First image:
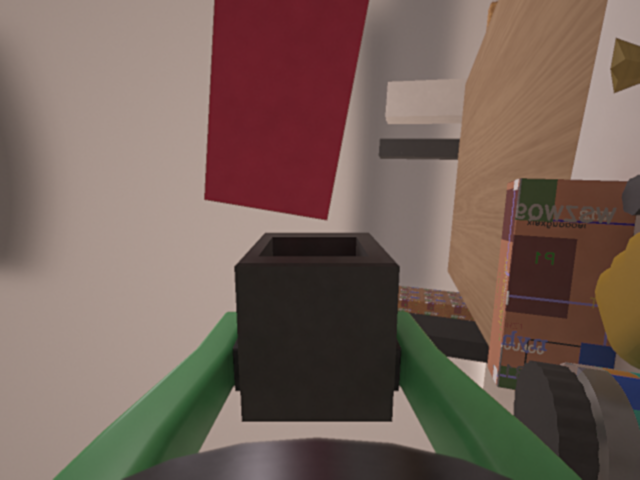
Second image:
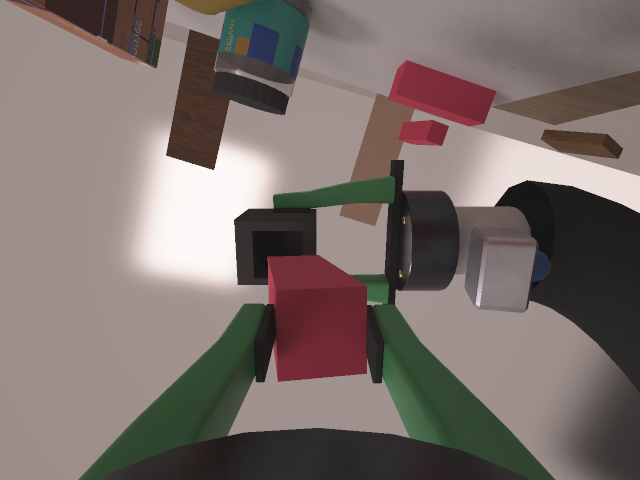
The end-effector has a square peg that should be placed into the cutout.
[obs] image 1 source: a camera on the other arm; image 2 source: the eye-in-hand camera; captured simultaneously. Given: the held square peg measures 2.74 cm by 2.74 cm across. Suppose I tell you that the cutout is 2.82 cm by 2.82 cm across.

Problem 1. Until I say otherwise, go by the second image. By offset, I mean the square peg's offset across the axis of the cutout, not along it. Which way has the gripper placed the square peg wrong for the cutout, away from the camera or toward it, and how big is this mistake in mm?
Away from the camera, 7 mm.

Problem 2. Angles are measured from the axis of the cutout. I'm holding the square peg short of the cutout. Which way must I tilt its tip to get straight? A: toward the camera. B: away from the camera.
A

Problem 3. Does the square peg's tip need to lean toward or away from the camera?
It needs to lean toward the camera.

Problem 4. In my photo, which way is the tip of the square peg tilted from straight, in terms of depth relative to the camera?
Away from the camera

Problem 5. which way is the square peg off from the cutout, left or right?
right

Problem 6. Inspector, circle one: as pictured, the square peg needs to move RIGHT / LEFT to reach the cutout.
Left

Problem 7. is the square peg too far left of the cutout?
no

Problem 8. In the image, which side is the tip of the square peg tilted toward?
Left

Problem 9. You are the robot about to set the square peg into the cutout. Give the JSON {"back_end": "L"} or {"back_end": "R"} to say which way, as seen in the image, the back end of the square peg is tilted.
{"back_end": "R"}

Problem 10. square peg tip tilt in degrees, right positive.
-7
